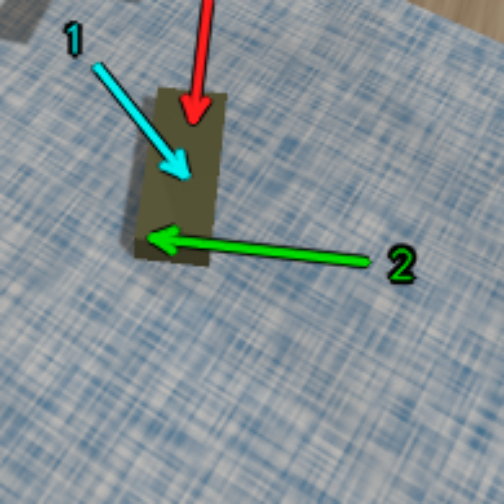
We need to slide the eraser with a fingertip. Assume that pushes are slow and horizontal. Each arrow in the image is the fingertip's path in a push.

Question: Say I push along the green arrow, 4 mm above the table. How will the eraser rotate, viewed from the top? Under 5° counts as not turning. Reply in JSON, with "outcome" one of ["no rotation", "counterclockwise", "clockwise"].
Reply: {"outcome": "clockwise"}
